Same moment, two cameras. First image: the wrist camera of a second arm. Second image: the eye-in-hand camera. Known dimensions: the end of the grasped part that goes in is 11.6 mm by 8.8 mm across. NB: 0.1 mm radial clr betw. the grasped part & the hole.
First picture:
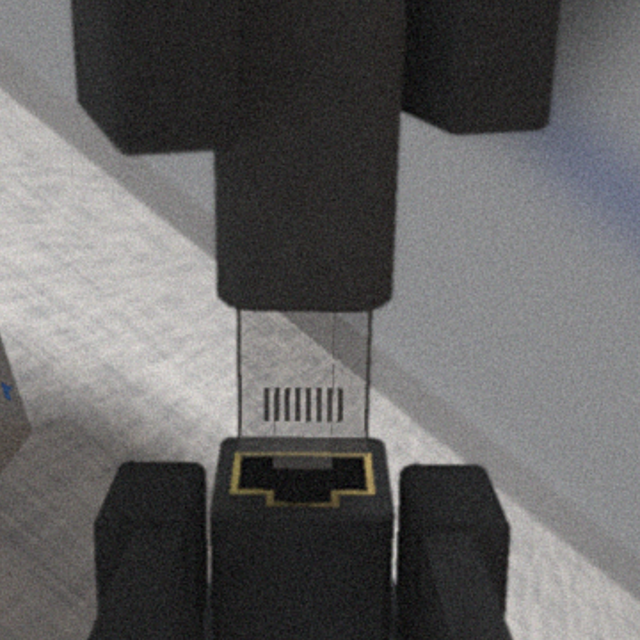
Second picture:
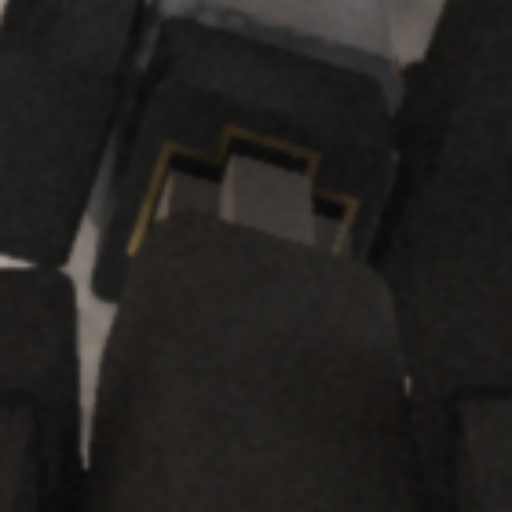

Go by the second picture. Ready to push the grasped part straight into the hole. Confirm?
Yes. It's lined up and straight, so guide it straight in.
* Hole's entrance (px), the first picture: [302, 472]
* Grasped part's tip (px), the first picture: [302, 442]
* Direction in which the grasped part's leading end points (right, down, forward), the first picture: [-0.01, 0.92, 0.40]
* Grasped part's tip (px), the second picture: [243, 244]
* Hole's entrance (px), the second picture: [243, 226]
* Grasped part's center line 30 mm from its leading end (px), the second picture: [246, 450]
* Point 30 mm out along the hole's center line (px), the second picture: [246, 424]
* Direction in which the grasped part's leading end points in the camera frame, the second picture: [-0.01, -0.30, 0.95]
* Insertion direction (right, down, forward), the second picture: [-0.01, -0.30, 0.95]
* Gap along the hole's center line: 3.2 mm
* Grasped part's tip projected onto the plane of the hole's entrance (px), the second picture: [243, 226]
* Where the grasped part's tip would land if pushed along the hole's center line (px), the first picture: [302, 472]
